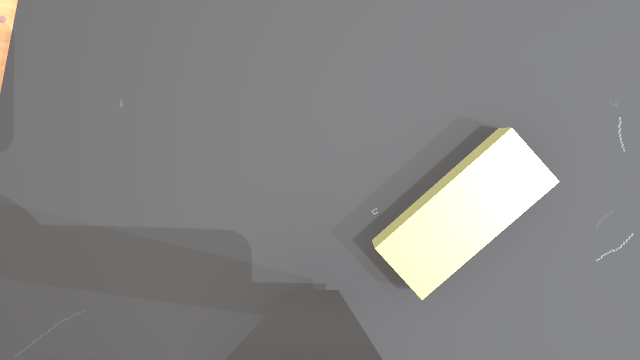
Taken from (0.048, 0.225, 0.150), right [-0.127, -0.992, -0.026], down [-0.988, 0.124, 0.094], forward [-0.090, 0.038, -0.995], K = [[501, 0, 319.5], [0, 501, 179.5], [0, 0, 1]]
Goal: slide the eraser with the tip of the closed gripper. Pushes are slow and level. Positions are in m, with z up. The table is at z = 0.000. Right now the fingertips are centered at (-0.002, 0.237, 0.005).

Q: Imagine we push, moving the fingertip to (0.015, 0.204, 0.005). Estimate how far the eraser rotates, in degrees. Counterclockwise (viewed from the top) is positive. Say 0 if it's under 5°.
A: 0

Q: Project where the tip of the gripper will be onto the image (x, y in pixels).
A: (419, 236)

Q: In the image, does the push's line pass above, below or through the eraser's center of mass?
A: Through it

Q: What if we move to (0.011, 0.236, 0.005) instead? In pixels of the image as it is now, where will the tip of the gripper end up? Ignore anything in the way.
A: (311, 263)
